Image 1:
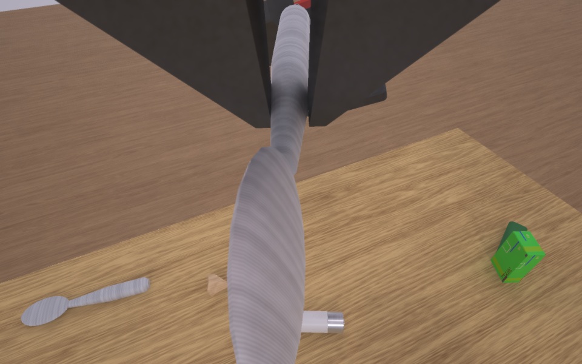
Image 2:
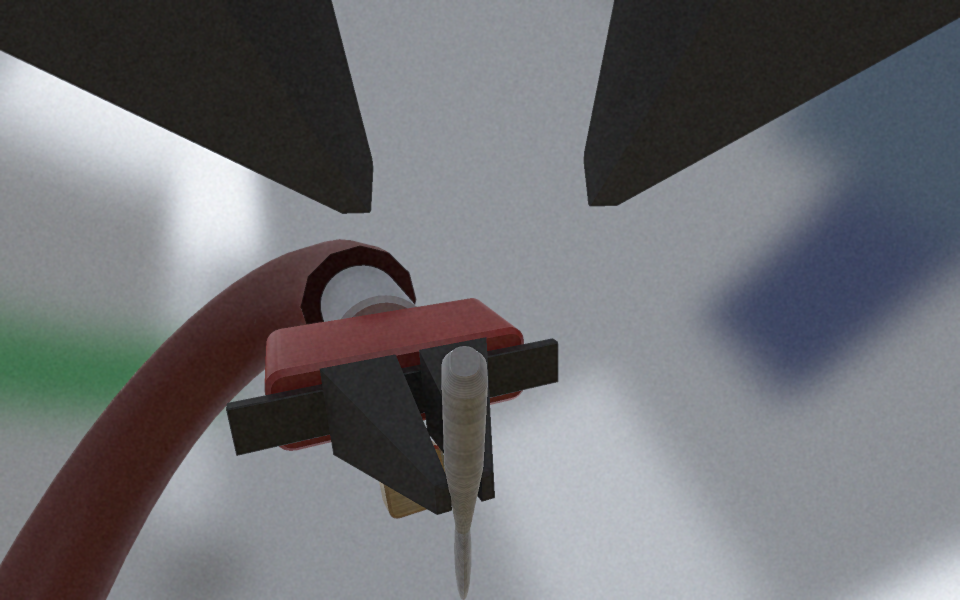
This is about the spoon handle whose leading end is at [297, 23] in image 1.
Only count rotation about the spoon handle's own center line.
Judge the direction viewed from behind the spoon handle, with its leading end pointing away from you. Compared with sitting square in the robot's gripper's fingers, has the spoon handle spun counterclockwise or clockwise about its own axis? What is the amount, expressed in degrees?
Counterclockwise, 17.3°
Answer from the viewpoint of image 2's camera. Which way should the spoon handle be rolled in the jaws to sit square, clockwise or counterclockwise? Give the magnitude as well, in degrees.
Counterclockwise, 17.3°
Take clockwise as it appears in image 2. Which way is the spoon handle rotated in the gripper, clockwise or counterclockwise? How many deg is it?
Clockwise, 17.3°
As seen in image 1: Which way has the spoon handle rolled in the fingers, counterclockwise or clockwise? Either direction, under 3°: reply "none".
Counterclockwise
